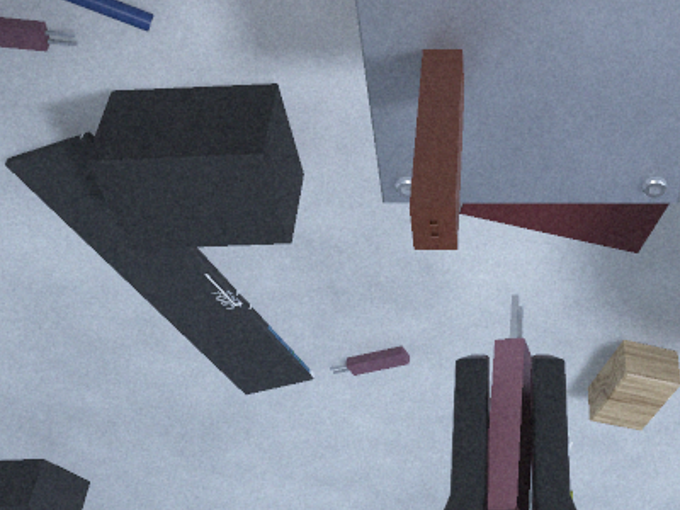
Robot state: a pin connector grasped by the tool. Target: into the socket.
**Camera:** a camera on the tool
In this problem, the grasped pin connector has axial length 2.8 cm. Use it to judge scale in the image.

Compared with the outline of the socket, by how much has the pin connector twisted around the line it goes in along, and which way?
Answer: Anticlockwise, 12°.
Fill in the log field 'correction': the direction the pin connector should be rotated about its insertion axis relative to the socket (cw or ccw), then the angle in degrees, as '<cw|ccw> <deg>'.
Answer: cw 12
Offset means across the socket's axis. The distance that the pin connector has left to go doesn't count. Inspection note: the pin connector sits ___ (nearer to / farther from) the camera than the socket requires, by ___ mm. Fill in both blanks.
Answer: Nearer to, 18.3 mm
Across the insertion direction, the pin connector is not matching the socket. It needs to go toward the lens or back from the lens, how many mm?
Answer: Back from the lens, 18.3 mm.
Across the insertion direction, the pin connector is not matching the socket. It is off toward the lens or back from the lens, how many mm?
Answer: Toward the lens, 18.3 mm.
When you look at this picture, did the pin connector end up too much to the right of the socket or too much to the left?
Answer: right
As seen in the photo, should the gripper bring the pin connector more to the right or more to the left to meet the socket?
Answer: It should bring it more to the left.
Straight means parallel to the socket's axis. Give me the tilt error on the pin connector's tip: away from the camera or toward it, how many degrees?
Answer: Toward the camera, 5°
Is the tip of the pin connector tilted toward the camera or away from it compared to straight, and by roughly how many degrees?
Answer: Toward the camera, 5°
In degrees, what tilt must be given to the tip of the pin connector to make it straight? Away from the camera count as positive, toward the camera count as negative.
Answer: +5°
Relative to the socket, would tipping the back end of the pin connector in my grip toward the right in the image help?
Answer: Yes
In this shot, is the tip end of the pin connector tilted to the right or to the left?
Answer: It's tilted to the right.
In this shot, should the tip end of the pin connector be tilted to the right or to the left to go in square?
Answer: It should be tilted to the left.
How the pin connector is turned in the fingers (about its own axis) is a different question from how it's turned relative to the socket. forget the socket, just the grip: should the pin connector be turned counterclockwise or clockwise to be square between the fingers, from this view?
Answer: clockwise
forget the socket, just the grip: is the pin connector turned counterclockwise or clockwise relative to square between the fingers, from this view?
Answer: counterclockwise
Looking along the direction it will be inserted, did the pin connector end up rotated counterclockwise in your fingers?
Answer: Yes
